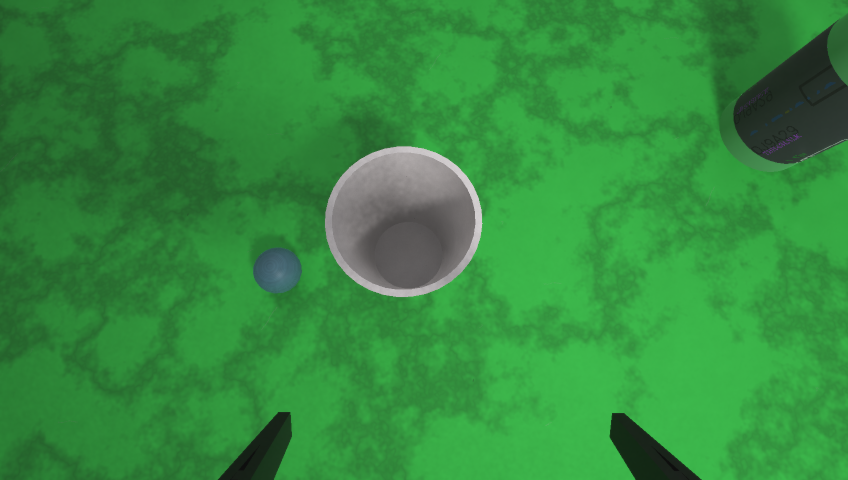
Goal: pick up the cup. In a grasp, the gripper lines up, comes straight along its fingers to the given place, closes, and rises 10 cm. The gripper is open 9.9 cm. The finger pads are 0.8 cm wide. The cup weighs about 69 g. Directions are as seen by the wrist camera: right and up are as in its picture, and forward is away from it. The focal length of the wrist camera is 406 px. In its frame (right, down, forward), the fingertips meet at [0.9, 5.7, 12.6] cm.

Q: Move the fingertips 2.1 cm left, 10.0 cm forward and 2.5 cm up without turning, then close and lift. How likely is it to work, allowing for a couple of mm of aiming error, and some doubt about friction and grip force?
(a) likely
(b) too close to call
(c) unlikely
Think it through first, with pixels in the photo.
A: Open fingertips: [313, 297] and [491, 298]
Their height above the table: 6.4 cm
Way in: clear.
The fingers overlap it by 0.9 cm from their tips.
They only catch its edge, so the first finger pushes it aside.
Answer: c
